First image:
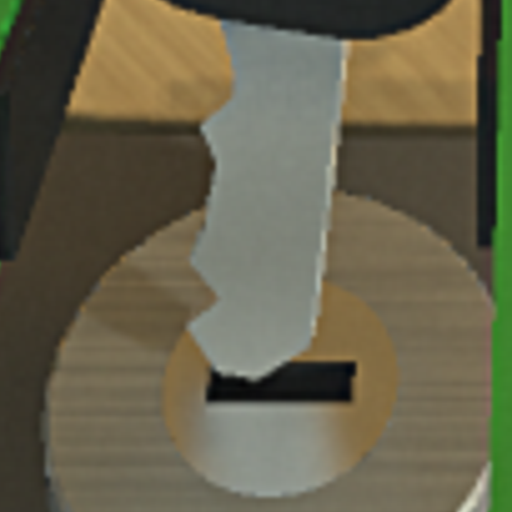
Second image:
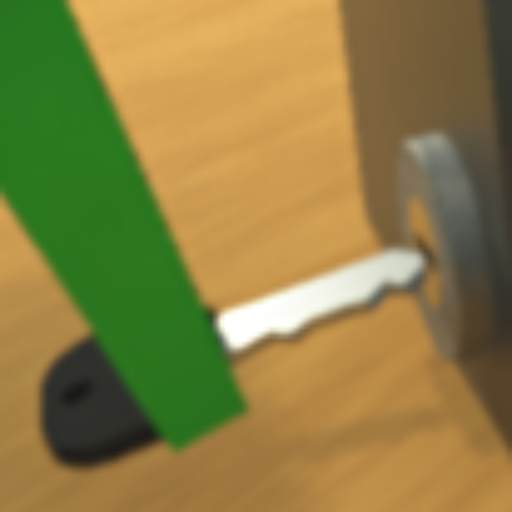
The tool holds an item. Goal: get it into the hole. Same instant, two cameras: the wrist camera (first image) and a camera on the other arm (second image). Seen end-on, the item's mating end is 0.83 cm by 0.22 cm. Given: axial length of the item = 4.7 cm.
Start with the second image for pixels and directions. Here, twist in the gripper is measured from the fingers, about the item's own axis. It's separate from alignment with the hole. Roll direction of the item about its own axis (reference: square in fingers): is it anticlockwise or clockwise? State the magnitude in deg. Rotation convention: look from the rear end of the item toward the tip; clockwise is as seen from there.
7° clockwise
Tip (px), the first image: (241, 361)
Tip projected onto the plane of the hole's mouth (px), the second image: (430, 264)
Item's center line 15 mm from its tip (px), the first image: (263, 158)
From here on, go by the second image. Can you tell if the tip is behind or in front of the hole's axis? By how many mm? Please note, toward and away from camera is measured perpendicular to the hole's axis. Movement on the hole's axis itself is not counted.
2 mm in front
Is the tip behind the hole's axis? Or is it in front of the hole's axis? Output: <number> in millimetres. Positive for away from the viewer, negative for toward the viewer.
-2
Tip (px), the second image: (423, 265)
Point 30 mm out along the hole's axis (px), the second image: (183, 308)
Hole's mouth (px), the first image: (281, 382)
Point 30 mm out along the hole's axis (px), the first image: (283, 36)
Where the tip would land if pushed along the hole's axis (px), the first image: (242, 371)
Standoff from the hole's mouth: 1 mm
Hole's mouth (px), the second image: (425, 251)
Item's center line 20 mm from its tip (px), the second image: (269, 327)
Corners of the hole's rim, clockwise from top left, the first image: (210, 360), (356, 360), (353, 404), (204, 404)
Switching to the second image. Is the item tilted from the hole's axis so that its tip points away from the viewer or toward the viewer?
Toward
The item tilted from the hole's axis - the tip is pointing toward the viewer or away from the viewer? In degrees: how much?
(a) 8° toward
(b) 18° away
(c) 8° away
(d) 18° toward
a
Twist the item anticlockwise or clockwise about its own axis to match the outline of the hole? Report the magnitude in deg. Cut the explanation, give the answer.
8° anticlockwise
